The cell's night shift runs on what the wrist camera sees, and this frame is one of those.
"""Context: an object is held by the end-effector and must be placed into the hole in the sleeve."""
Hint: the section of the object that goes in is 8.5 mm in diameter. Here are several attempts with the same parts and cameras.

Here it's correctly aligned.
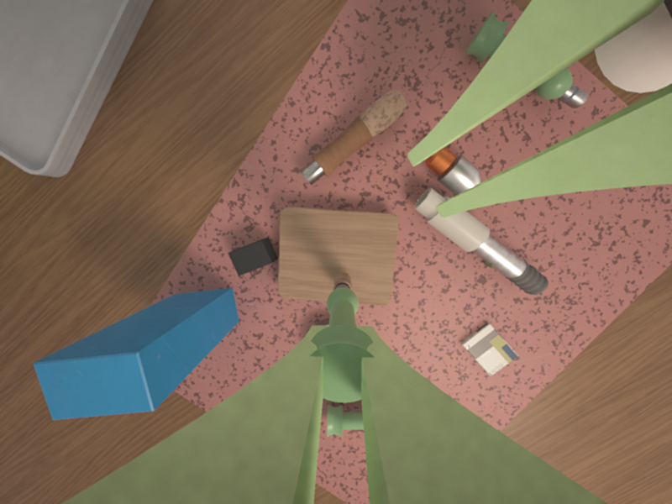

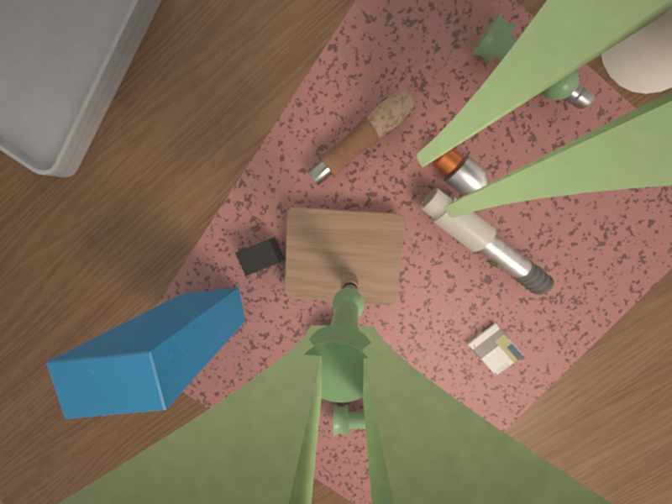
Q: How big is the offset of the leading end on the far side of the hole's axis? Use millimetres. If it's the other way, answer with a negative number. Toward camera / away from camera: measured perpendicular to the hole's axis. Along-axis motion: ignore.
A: 0.0
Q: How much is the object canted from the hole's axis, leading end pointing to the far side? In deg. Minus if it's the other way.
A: +1
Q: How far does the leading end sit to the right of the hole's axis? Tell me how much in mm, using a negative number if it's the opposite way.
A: +0.1
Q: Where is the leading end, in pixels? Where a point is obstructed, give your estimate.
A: (350, 290)
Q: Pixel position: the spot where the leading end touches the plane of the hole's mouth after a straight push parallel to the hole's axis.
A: (350, 289)
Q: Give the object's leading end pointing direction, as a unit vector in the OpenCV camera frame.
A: [0.11, -0.16, 0.98]
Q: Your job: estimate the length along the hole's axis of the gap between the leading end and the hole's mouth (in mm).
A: 2.5 mm

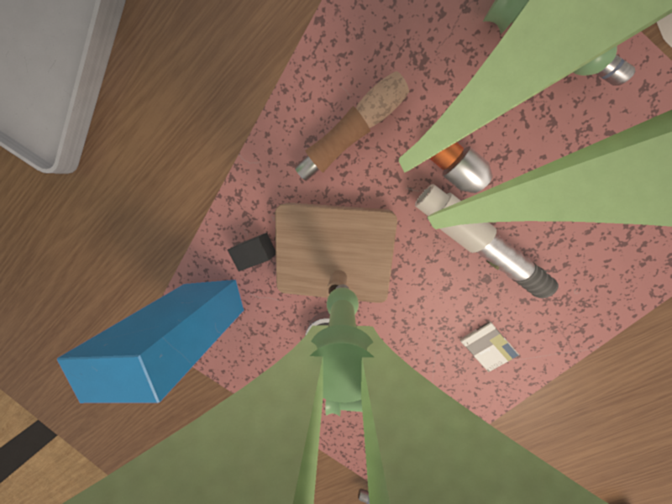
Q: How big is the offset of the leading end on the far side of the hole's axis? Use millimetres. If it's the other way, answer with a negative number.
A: -2.2
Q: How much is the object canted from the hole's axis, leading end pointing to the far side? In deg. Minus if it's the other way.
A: +8
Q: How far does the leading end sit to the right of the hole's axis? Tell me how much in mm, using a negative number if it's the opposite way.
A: +3.9
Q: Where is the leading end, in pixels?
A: (342, 290)
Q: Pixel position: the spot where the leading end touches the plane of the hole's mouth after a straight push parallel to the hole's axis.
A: (342, 289)
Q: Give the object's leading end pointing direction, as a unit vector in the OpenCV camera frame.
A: [0.03, -0.16, 0.99]
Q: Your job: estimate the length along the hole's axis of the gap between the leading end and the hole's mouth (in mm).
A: 1.5 mm
